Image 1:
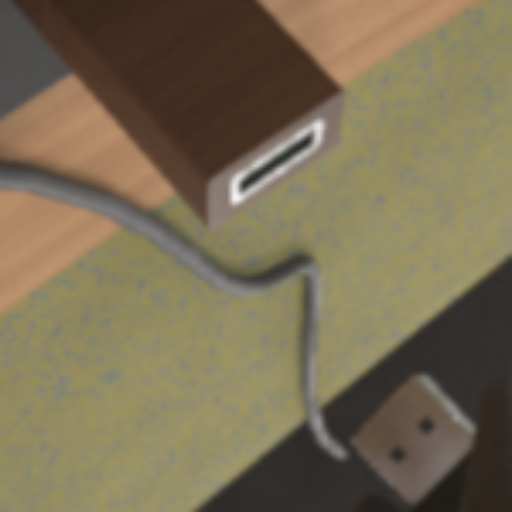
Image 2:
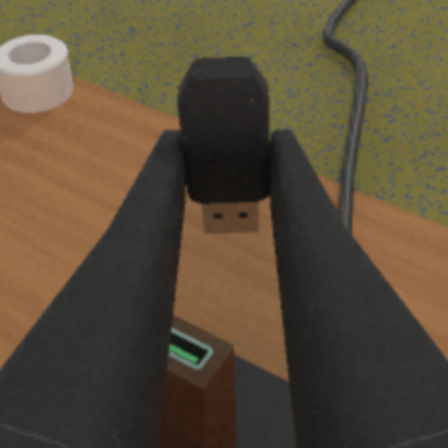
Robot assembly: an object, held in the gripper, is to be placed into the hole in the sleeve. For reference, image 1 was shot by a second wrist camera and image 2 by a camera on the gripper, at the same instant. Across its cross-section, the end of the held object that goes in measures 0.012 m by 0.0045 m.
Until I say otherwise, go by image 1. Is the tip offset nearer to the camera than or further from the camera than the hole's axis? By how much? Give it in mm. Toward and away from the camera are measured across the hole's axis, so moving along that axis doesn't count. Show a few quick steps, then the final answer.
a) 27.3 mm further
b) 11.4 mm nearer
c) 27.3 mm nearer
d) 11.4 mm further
Image 1: tip at x=387, y=407, hole at x=276, y=161
Image 2: tip at x=231, y=226, hole at x=181, y=347
Let g be the gap along the axis, d the offset away from image 1's camera, and s the offset to the right in image 1
s ≈ -10.0 mm
In image 1 it looks 32.3 mm out along the axis: 0.93 g + 0.36 d + 0.01 s = 32.3
In image 2 it looks 24.1 mm out along the axis: 0.6 g + 0.75 d + 0.27 s = 24.1
Solving: g = 30.4 mm, d = 11.4 mm
So: d

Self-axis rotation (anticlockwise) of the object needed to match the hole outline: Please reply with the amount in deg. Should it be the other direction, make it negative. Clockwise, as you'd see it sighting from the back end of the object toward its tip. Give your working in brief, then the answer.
Across its tip, its midline runs from x=356, y=439 to x=420, y=374
Matched to the hole, that would run from x=352, y=435 to x=422, y=379
So it's rolled about 31° anticlockwise
So: -31

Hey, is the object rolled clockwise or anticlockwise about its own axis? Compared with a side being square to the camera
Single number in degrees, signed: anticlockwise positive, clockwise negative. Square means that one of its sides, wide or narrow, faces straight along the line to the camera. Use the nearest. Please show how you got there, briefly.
Across its tip, its midline runs from x=356, y=439 to x=420, y=374
Square to the camera, that would run from x=353, y=439 to x=422, y=375
So it's rolled about 14° anticlockwise
So: 14

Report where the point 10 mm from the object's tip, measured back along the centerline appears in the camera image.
x=440, y=464

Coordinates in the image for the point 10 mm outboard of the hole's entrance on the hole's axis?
x=328, y=218

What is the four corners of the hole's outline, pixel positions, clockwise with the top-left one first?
x=237, y=179, x=316, y=125, x=314, y=144, x=237, y=198

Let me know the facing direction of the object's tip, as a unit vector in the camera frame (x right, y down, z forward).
[-0.67, -0.73, 0.17]

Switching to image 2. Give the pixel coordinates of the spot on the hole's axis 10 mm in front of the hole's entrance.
x=179, y=319

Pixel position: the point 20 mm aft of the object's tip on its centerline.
x=227, y=158

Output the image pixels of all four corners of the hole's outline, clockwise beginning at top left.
x=165, y=328, x=209, y=350, x=198, y=366, x=153, y=343

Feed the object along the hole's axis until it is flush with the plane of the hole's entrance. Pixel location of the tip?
x=233, y=316

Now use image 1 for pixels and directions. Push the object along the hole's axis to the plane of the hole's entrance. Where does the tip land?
x=238, y=236
